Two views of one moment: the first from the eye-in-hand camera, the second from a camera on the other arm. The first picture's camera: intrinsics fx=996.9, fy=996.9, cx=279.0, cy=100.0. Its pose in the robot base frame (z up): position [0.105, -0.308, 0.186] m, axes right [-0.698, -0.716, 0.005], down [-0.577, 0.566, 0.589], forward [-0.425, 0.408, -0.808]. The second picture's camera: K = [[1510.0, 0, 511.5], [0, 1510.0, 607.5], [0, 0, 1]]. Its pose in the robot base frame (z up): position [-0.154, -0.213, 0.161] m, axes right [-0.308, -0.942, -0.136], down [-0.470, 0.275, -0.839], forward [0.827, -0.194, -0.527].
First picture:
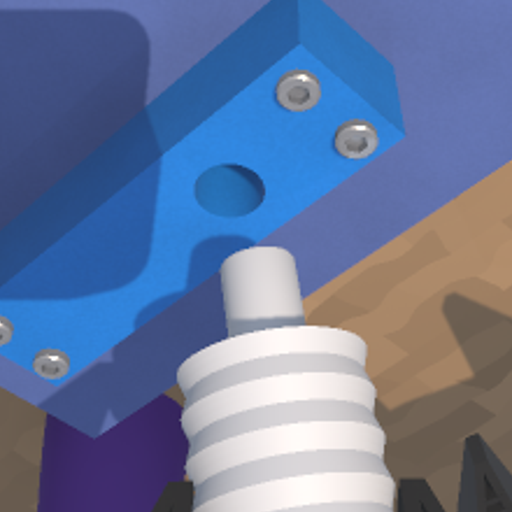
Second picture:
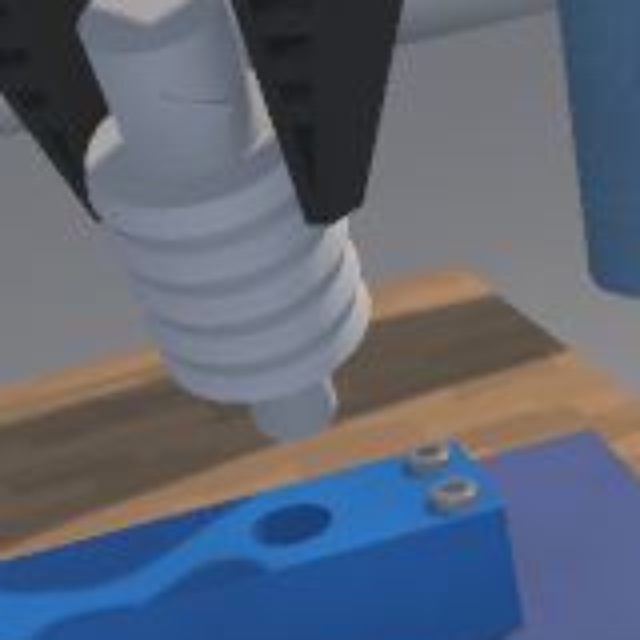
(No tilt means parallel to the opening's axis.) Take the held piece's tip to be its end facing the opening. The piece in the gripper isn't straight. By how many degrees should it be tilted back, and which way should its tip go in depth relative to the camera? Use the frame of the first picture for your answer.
19°, tip away from the camera

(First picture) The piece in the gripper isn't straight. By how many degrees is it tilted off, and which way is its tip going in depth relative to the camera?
19°, tip toward the camera

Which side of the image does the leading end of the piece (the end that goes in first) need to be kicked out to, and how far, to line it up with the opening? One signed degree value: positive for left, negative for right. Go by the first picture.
-9°

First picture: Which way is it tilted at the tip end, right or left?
left

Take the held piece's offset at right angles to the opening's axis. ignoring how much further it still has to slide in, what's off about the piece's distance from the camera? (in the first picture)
it's too close

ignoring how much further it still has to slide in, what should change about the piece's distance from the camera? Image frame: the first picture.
make it farther
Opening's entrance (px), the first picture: (229, 191)
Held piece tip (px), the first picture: (257, 263)
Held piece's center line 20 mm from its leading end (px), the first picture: (277, 395)
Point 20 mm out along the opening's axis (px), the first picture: (224, 282)
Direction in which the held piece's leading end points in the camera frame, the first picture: [-0.15, -0.81, 0.56]
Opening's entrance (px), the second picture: (291, 524)
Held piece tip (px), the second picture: (297, 412)
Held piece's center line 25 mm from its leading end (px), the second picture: (243, 265)
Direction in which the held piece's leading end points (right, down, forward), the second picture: [0.14, 0.59, 0.79]
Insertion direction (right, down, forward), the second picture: [0.14, 0.84, 0.53]
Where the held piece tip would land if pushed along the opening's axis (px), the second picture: (323, 525)
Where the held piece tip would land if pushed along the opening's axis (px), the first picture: (258, 186)

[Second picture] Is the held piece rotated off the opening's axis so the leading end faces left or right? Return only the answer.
Right

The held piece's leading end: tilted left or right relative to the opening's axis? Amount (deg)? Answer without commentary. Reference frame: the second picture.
5° right
